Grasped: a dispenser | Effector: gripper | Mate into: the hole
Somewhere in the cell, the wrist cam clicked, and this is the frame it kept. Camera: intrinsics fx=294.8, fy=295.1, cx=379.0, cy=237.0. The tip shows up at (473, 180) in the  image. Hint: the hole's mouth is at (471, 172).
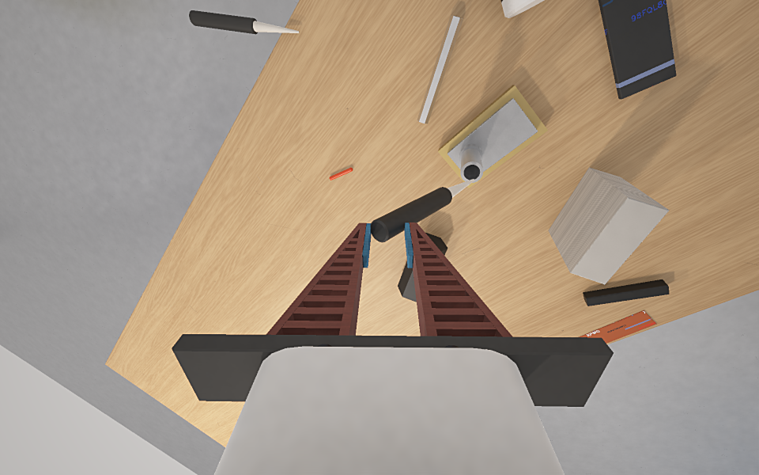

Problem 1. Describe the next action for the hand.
Swing the dispenser's tail end 25.3 degrees right and 6.5 degrees away from the camera, pivoting on its tip. Shift the dispenser 5.7 mm toward the camera. Then slide it straight in.
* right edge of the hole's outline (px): (480, 171)
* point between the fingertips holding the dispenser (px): (387, 228)
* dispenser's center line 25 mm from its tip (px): (458, 187)
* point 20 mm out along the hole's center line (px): (472, 180)
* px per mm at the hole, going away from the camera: 1.2
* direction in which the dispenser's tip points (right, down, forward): [0.65, -0.37, 0.67]
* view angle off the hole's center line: 16.5 degrees
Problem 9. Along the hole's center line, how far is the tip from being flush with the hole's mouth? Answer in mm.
Can't tell exactly at this size: probably 0 to 20 mm. A closer look would help.
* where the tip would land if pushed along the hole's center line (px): (473, 179)
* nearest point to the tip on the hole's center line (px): (471, 173)
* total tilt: 26.0 degrees
